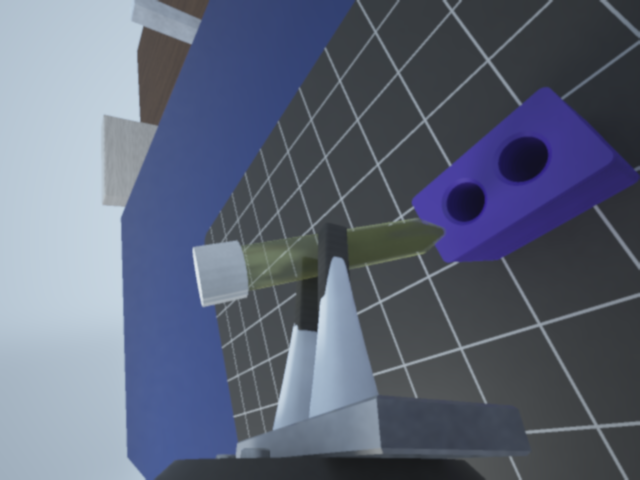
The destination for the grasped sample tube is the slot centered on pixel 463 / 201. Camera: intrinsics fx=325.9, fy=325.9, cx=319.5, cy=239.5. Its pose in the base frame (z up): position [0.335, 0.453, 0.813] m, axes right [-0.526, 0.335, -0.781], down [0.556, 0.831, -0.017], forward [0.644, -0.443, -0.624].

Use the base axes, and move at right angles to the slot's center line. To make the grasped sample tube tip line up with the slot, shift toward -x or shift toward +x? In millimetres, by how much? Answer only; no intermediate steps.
-x, 9 mm
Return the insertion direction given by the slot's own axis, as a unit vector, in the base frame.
[0.00, 0.00, -1.00]
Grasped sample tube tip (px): (442, 231)
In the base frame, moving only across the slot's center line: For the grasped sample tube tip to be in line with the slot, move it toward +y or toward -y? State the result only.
-y
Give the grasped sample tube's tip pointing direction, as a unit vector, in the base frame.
[-0.30, 0.00, -0.95]
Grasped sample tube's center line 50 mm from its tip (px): (329, 252)
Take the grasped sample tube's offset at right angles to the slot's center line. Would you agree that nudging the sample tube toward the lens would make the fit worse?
No
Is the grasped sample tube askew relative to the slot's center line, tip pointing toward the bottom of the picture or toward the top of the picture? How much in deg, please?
Up, 12 degrees
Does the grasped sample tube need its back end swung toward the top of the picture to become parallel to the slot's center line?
Yes
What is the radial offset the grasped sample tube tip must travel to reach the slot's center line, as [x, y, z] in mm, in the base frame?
[-9.4, -8.7, 0.0]
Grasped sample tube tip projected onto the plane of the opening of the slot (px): (455, 232)
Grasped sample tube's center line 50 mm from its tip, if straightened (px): (351, 226)
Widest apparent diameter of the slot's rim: 41 px
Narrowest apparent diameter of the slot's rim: 37 px
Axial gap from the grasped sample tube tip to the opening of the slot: 10 mm
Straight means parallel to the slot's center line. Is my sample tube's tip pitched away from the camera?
No.
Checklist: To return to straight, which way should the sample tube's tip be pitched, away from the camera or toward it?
The tip should be pitched 13° away from the camera.
